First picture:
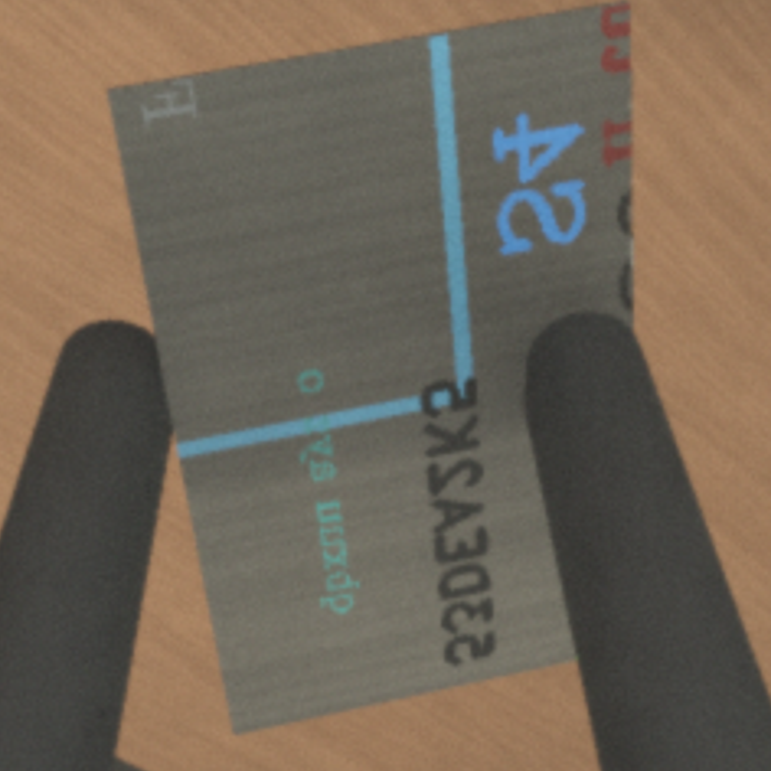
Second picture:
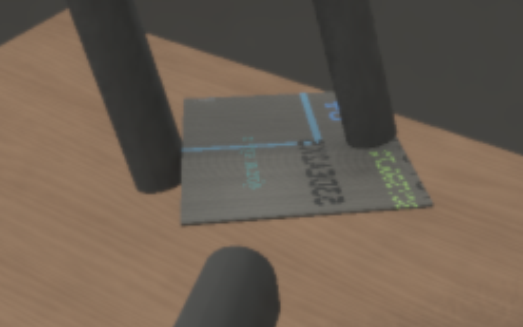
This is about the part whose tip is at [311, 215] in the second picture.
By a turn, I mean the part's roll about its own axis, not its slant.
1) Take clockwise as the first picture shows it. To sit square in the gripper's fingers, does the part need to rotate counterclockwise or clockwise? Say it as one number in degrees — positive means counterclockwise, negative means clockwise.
-11
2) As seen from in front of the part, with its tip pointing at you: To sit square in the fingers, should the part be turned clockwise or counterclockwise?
Counterclockwise
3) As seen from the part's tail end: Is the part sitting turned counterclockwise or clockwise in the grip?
Counterclockwise
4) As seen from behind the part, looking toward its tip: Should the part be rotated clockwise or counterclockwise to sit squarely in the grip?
Clockwise
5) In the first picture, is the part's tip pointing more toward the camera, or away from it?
Away
